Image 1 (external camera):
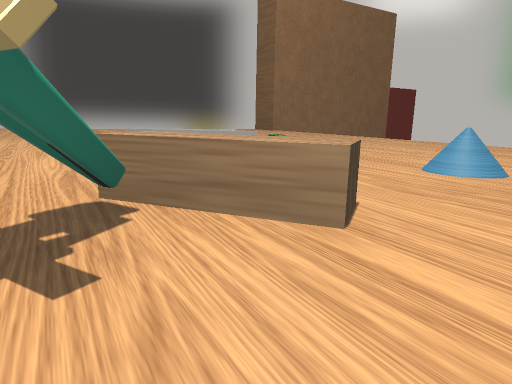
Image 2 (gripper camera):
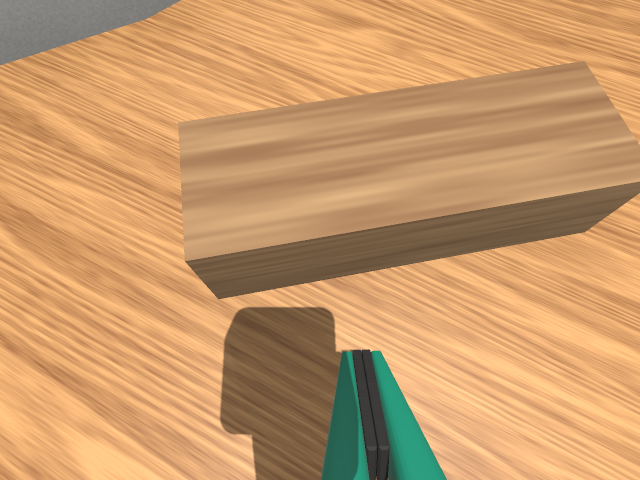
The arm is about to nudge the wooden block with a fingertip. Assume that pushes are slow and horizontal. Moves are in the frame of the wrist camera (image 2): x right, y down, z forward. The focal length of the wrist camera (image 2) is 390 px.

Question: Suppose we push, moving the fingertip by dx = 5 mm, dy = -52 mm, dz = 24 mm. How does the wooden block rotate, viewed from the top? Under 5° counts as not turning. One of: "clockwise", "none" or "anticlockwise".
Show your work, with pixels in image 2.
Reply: The push goes from (360, 363) to (370, 177).
In image 2, it goes mostly up.
The center of mass is at (398, 181).
The push's line passes left of the center of mass.
Pushing up, left of the center of mass, turns it clockwise.
Answer: clockwise

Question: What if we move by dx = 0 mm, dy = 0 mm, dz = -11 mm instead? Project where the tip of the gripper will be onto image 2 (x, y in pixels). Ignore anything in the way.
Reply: (365, 379)
